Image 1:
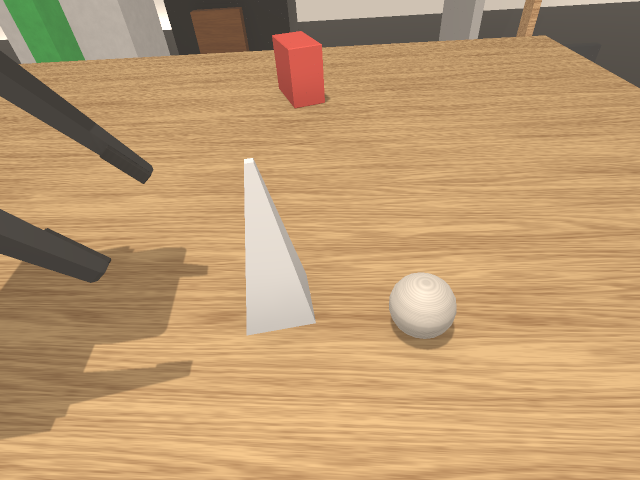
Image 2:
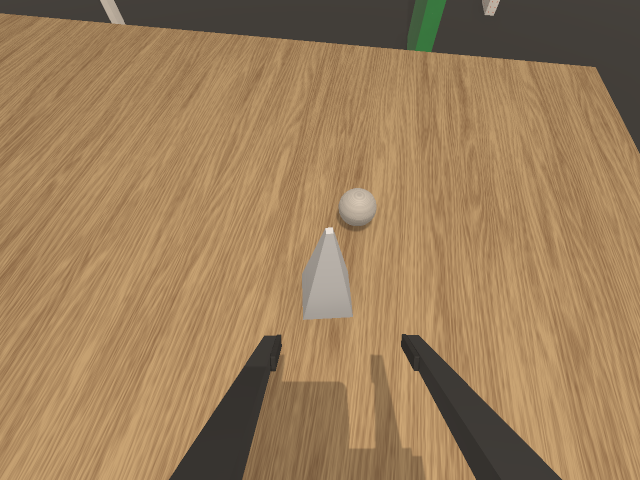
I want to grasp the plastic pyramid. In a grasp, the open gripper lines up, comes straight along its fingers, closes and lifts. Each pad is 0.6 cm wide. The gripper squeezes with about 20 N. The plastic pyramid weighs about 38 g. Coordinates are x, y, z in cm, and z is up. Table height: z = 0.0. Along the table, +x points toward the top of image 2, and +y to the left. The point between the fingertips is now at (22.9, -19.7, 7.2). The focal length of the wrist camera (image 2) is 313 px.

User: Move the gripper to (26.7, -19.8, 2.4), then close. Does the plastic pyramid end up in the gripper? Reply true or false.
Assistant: false
